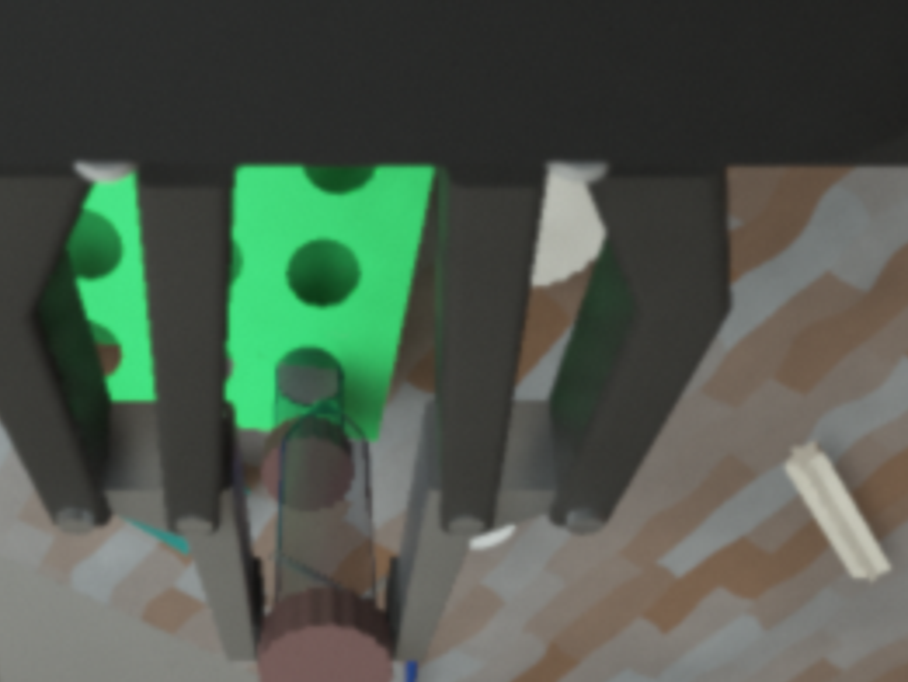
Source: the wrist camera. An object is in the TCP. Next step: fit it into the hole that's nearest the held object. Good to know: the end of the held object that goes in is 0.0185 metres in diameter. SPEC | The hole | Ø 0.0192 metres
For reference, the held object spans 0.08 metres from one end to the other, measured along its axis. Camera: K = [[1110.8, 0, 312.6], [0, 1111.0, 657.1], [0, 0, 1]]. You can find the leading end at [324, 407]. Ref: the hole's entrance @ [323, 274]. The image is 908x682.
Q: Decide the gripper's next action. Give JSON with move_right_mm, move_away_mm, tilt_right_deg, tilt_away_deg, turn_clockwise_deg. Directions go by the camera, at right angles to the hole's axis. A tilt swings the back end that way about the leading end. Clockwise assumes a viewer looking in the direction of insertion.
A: {"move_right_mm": -0.1, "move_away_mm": 0.2, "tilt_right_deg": 0, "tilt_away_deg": 0, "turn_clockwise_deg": 0}
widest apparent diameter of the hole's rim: 75 px
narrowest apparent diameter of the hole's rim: 70 px
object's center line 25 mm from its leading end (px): [325, 476]
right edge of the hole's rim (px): [361, 274]
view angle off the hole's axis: 27.4 deg
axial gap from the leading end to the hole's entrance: 59.6 mm
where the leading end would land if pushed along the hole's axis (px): [323, 273]
